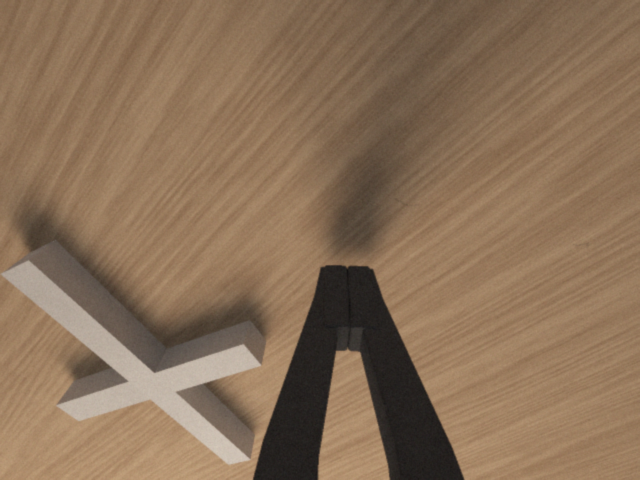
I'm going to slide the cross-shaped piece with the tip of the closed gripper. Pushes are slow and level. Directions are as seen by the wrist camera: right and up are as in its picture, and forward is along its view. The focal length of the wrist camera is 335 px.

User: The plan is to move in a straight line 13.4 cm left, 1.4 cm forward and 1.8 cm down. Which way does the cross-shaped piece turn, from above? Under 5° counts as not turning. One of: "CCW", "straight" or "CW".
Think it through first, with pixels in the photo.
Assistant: The push goes from (345, 277) to (41, 313).
In the photo, it goes mostly left.
The center of mass is at (158, 373).
The push's line passes above the center of mass.
Pushing left, above the center of mass, turns it counterclockwise.
Answer: CCW
